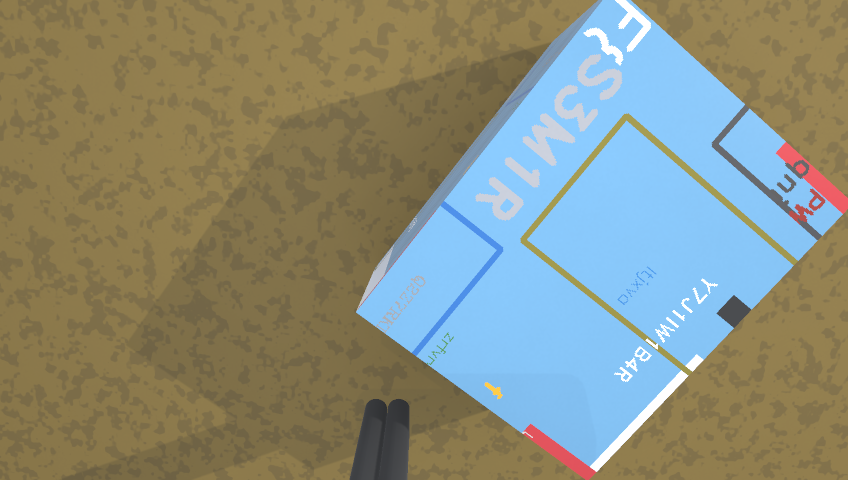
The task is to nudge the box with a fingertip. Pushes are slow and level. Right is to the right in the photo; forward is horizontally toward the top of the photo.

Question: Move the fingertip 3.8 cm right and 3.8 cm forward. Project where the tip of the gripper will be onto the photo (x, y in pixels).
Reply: (516, 297)

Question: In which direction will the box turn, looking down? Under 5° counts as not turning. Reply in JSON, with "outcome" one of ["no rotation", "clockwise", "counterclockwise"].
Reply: {"outcome": "no rotation"}
